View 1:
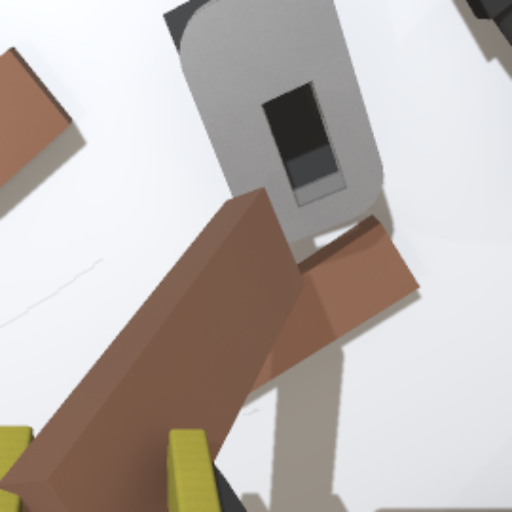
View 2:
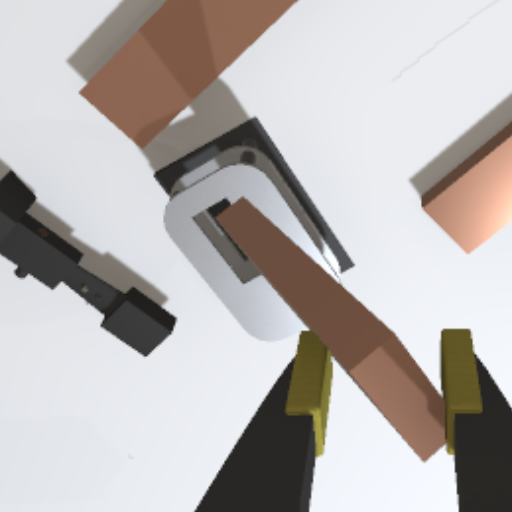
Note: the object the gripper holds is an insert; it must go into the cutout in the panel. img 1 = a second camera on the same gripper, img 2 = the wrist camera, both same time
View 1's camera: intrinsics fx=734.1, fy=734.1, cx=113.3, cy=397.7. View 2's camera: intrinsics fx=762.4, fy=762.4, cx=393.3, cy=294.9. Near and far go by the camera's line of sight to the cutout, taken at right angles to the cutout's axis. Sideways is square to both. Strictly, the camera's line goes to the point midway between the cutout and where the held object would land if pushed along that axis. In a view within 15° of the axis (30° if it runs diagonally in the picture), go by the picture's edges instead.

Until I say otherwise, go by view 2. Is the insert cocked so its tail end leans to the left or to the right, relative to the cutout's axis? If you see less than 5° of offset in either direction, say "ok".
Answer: right
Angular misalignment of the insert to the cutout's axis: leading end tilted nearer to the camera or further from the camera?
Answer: further
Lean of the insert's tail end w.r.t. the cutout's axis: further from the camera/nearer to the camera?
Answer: nearer
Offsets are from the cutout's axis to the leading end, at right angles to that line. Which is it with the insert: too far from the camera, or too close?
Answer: Too close to the camera, 16.9 mm.
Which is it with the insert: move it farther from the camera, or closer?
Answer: Move it farther from the camera, 16.9 mm.
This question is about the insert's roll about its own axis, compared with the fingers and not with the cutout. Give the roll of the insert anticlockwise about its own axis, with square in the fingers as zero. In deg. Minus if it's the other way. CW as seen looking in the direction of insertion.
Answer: +32
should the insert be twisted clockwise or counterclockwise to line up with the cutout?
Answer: clockwise
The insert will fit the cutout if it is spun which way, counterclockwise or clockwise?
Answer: clockwise
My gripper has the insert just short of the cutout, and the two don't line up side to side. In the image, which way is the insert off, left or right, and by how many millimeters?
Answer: Right, 6.3 mm
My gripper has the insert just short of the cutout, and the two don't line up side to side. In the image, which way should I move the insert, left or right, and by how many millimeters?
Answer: Left, 6.3 mm
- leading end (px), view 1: (266, 242)
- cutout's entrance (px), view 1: (305, 147)
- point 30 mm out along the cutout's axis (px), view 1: (317, 178)
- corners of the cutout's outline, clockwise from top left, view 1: (260, 104), (312, 80), (347, 188), (298, 208)
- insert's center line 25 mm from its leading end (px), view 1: (233, 293)
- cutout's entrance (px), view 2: (235, 242)
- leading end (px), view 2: (256, 241)
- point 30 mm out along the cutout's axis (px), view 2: (229, 287)
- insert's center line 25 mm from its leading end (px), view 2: (282, 267)
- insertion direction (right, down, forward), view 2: [-0.12, -0.50, 0.86]
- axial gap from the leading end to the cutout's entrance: 31.6 mm
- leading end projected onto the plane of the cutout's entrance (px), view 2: (259, 197)
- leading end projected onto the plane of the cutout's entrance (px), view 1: (260, 202)
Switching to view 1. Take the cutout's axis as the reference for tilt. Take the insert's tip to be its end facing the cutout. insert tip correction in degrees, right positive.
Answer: -19
